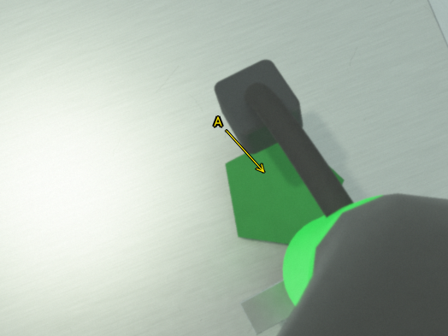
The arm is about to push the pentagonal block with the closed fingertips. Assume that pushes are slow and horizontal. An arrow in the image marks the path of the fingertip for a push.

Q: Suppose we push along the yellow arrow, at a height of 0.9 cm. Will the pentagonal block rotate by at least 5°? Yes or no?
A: No
